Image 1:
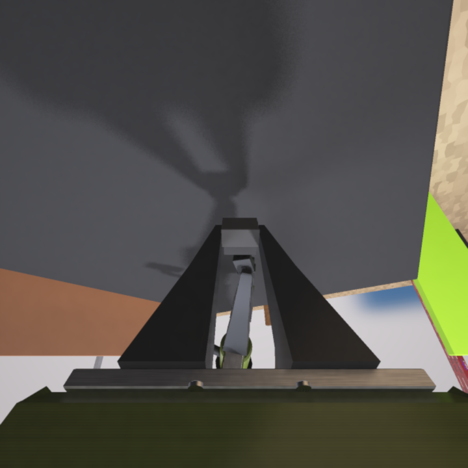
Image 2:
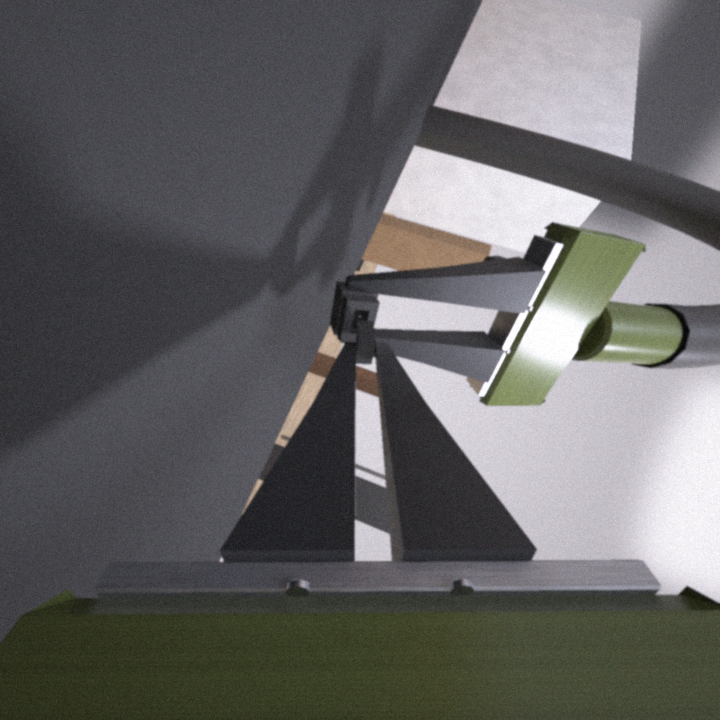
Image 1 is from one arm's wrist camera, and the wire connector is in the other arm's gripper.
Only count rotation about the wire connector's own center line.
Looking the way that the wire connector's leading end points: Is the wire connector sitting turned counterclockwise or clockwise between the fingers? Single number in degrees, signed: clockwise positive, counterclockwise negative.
+5
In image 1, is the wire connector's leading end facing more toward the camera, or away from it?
toward
